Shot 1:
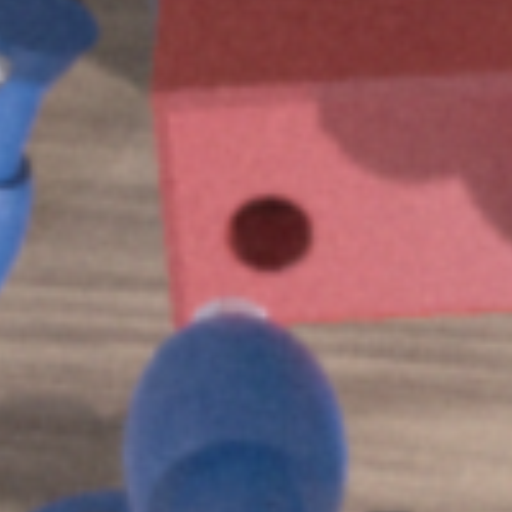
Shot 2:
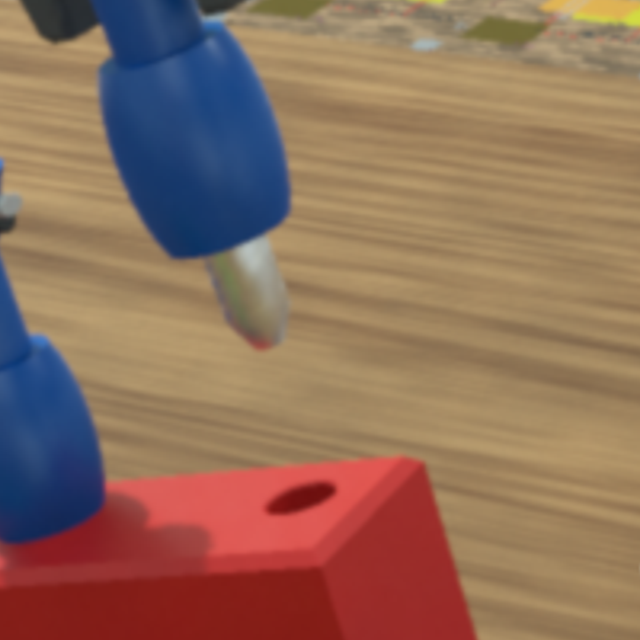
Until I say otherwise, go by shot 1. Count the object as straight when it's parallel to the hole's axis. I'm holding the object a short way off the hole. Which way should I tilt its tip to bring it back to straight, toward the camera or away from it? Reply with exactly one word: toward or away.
toward
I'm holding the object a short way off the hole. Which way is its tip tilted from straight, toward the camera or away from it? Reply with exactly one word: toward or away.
away
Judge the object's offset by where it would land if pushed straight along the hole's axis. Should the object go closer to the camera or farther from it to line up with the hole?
Farther
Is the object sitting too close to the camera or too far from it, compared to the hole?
Too close
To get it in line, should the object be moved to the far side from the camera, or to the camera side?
To the far side from the camera, 2.1 mm.
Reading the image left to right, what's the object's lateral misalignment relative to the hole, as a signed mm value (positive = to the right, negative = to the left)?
-4.5 mm
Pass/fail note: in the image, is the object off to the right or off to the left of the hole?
Off to the left
